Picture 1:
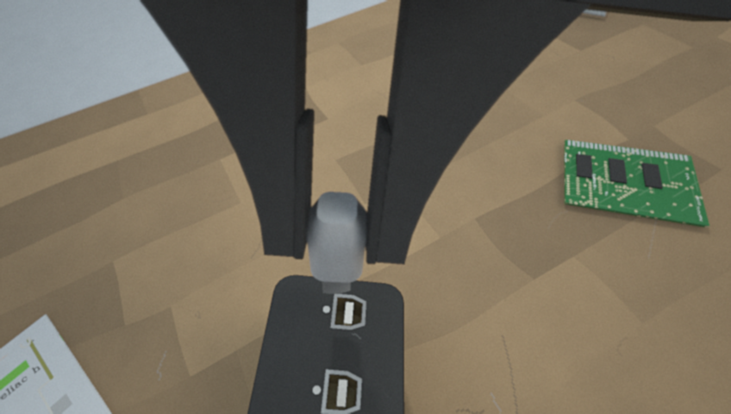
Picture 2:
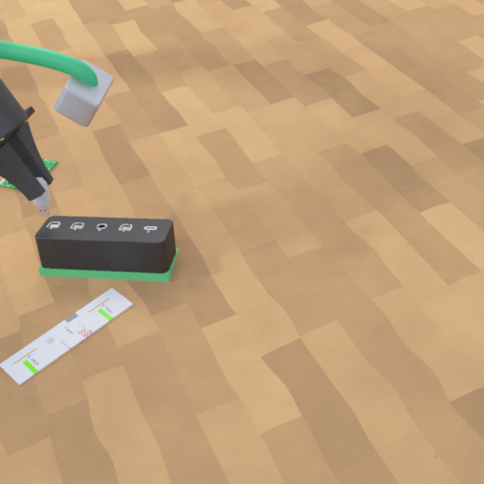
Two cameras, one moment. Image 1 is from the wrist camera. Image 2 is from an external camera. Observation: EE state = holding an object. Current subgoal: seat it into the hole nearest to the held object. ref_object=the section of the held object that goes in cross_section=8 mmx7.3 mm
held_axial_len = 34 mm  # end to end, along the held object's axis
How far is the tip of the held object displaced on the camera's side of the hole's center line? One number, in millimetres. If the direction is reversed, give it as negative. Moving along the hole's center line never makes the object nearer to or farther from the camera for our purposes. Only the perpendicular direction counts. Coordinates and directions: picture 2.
2.2

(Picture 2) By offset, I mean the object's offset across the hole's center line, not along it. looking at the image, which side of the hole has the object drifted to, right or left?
left

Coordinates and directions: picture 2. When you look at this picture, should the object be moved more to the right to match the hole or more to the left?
right
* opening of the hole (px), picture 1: (349, 311)
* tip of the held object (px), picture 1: (337, 280)
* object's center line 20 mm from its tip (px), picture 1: (337, 242)
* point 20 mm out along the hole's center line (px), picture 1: (353, 283)
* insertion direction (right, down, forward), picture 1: [-0.09, 0.58, 0.81]
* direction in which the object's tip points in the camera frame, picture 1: [-0.06, 0.60, 0.80]
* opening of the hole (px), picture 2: (54, 224)
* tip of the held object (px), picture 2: (45, 213)
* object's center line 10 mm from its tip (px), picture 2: (43, 204)
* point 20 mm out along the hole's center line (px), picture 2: (49, 204)
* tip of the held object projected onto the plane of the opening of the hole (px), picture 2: (48, 226)
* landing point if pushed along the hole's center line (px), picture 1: (336, 299)

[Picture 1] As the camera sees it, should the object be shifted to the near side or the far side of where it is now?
the near side

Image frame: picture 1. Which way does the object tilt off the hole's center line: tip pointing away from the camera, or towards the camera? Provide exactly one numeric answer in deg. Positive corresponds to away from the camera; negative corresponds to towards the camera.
-1
